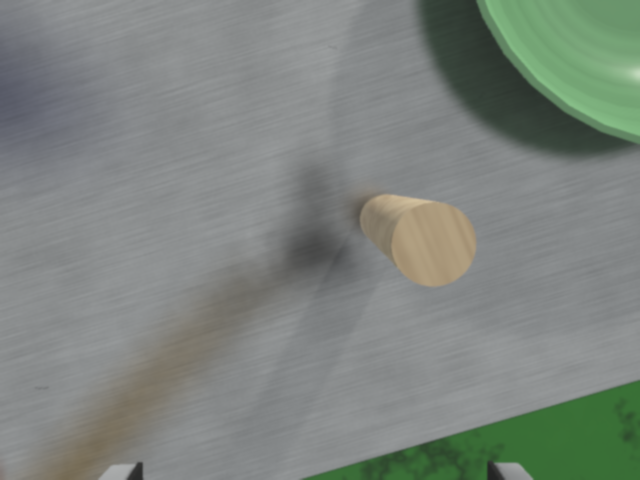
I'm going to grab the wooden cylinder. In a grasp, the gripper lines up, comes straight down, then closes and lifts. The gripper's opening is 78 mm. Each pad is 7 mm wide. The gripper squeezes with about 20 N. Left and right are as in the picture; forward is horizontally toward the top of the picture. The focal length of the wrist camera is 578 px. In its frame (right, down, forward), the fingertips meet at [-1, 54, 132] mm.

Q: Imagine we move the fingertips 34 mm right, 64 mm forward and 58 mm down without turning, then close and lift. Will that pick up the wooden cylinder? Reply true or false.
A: false
